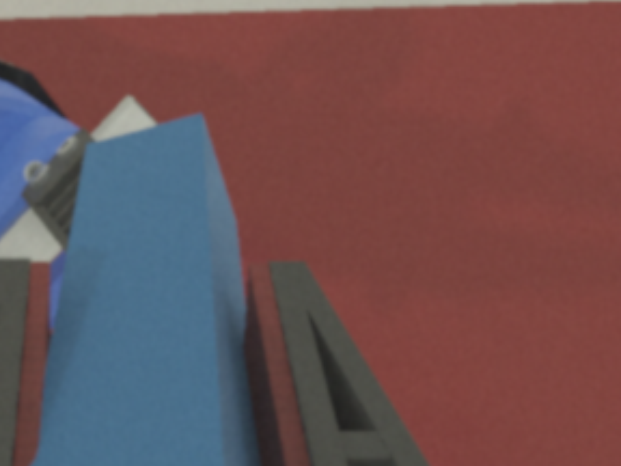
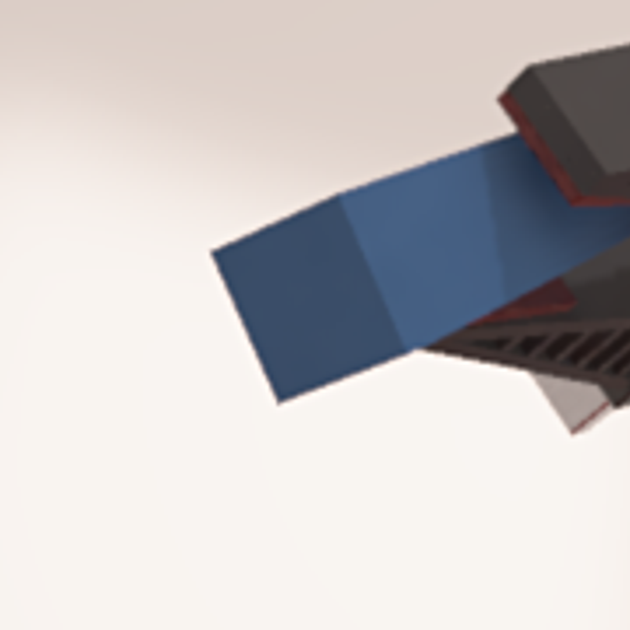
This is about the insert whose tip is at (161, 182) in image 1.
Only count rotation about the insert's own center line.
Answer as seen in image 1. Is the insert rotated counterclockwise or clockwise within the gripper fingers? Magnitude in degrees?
Counterclockwise, 18.1 deg
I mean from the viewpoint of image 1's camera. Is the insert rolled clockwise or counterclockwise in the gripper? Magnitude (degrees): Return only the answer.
Counterclockwise, 18.1 deg
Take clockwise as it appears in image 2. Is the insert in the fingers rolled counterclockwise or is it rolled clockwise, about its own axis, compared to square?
Clockwise
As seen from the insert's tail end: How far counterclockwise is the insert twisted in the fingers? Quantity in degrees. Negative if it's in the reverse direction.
18.1
